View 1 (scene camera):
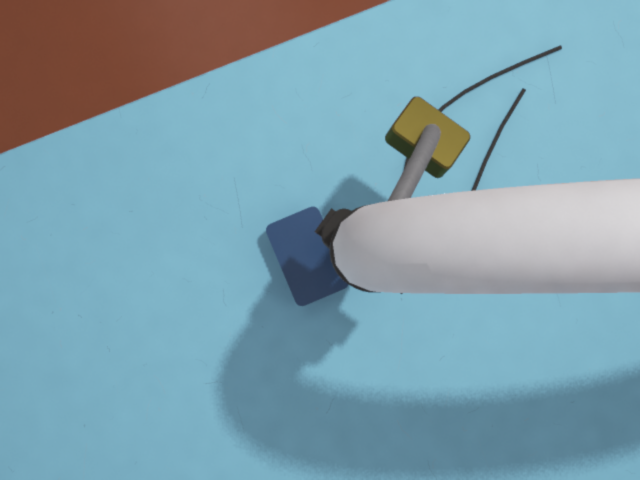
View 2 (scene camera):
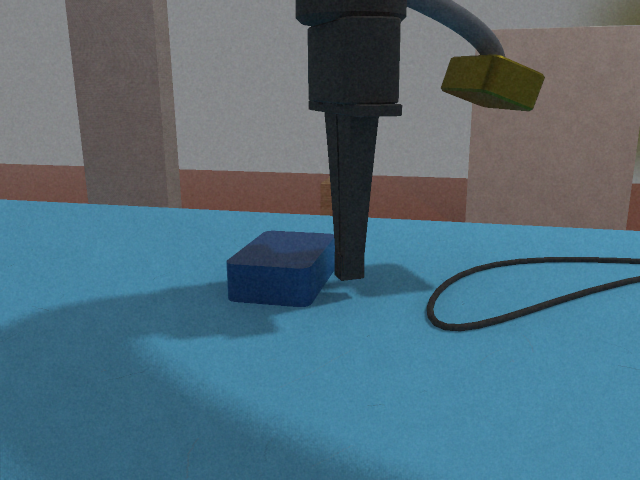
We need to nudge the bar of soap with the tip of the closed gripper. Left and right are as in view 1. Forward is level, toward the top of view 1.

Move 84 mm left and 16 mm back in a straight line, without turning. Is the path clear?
No.
